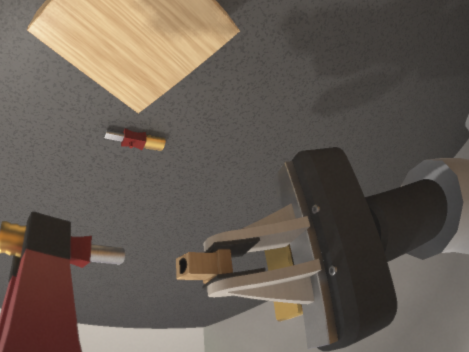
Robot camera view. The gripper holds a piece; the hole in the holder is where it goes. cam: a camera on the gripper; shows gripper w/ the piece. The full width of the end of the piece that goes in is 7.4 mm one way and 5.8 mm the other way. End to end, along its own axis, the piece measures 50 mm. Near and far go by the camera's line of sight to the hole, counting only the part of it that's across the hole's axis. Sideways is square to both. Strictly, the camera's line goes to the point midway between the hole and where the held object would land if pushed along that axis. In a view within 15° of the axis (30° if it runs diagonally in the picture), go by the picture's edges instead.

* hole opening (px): (182, 265)
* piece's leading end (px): (122, 255)
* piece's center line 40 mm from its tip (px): (23, 241)
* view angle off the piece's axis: 69 deg
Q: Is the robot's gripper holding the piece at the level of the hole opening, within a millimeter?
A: no
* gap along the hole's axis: 29 mm
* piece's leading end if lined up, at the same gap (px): (121, 260)
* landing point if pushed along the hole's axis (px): (182, 261)
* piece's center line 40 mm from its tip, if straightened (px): (24, 236)
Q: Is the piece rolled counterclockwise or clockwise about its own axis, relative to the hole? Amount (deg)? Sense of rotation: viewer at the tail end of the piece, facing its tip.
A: 0 deg
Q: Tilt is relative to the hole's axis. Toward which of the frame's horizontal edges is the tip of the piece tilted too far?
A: Toward the top edge
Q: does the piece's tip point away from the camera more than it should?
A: no
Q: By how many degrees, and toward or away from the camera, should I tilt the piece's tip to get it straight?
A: 2 degrees, away from the camera.
